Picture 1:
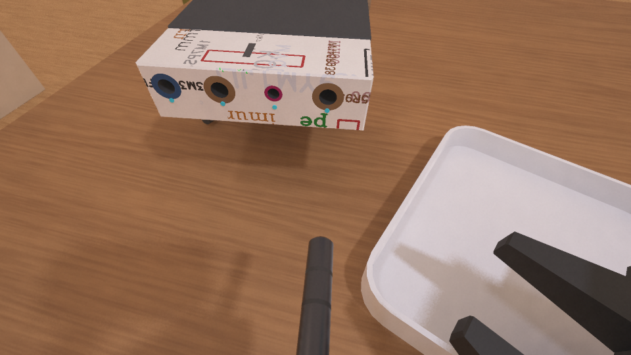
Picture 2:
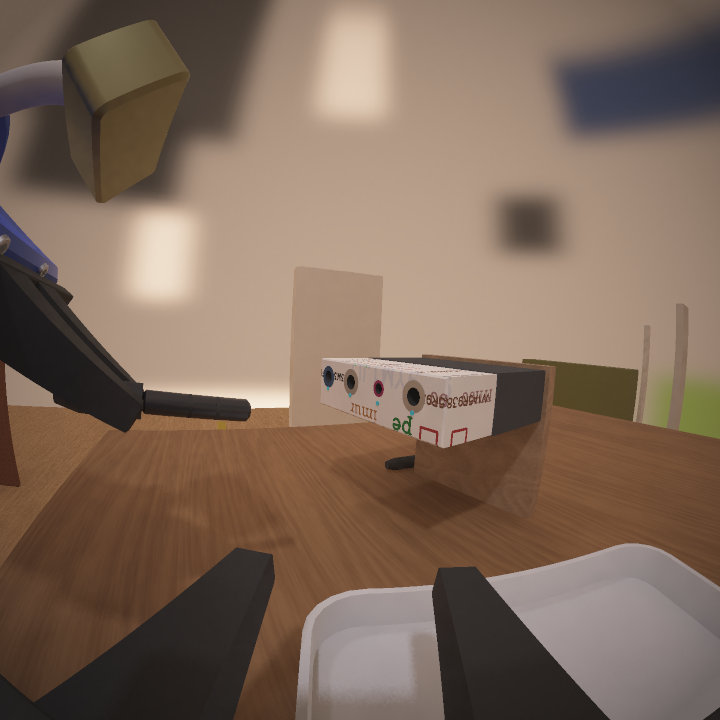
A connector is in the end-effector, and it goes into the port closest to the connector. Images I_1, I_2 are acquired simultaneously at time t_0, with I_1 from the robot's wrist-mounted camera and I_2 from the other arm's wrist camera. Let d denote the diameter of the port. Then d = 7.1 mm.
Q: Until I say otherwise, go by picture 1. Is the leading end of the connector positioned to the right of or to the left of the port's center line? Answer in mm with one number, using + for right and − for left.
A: +1.6
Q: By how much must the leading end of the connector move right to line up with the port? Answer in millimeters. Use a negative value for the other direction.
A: -1.6
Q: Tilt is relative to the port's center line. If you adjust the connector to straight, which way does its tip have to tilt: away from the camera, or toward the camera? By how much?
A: Toward the camera, 7 degrees
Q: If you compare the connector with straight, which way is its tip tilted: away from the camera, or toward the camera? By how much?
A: Away from the camera, 7 degrees
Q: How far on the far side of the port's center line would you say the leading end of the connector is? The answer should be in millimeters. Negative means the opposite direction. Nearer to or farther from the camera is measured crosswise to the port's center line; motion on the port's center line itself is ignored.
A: -0.1
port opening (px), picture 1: (327, 97)
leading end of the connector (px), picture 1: (321, 241)
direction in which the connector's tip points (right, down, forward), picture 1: [0.08, -0.67, 0.74]
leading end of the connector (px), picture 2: (248, 410)
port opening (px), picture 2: (413, 396)
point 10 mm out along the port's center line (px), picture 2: (393, 398)
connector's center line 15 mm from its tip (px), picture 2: (196, 406)
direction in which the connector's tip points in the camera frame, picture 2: [0.81, 0.12, 0.57]
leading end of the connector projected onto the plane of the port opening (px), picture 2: (416, 397)
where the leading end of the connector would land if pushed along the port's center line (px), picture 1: (331, 97)
